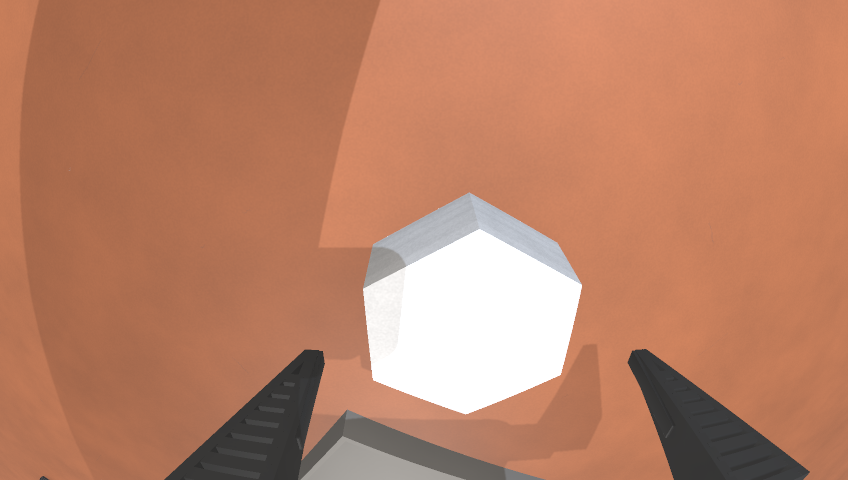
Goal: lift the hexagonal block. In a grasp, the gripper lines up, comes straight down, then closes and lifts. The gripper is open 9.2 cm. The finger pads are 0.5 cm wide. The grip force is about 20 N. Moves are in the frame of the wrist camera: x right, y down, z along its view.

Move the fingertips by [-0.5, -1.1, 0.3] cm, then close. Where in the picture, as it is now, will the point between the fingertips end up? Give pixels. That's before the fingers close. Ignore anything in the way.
[468, 322]

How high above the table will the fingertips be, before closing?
1.8 cm

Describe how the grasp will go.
It's held firmly, and lifts cleanly.
